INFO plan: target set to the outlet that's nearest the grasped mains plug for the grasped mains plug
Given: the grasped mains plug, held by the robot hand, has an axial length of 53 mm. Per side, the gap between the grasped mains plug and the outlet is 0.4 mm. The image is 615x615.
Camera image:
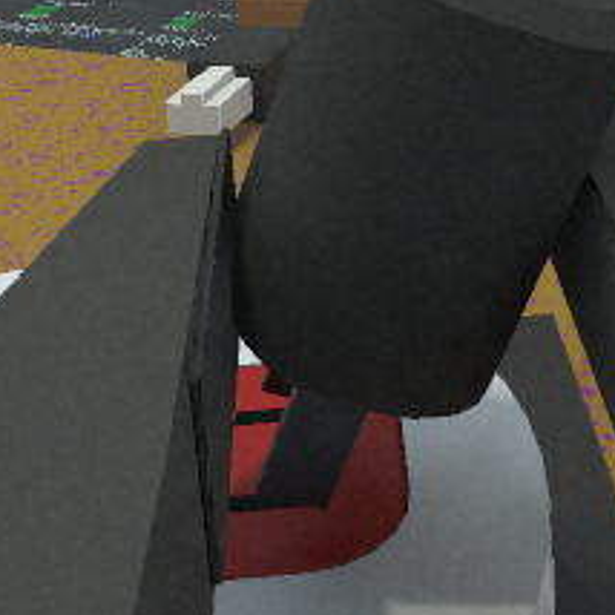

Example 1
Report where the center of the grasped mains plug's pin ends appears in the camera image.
(291, 445)
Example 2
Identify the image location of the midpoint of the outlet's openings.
(269, 456)
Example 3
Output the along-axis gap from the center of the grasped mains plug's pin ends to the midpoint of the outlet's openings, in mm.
3.5 mm
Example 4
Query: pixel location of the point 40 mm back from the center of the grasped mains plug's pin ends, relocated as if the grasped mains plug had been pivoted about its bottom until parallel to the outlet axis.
(252, 24)
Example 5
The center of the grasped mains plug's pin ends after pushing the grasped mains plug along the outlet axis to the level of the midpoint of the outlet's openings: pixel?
(294, 479)
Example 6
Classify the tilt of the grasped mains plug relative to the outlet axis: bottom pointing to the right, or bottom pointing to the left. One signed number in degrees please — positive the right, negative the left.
-22.2
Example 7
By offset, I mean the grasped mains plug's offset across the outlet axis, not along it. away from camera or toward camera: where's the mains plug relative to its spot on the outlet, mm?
toward camera, 3.8 mm
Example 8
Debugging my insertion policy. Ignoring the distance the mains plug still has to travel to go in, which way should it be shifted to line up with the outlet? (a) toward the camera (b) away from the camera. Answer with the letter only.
b
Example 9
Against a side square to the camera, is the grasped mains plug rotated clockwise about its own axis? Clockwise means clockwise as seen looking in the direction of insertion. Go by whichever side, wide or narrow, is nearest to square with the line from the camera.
no
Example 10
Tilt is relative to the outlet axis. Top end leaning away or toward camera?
toward
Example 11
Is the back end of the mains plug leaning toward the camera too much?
Yes
